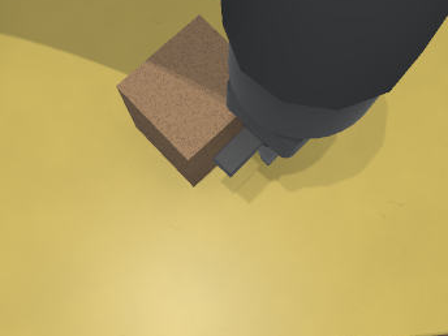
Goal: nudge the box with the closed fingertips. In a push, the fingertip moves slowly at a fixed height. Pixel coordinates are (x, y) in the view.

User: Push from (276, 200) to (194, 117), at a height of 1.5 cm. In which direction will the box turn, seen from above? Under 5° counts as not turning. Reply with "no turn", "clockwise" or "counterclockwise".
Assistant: no turn
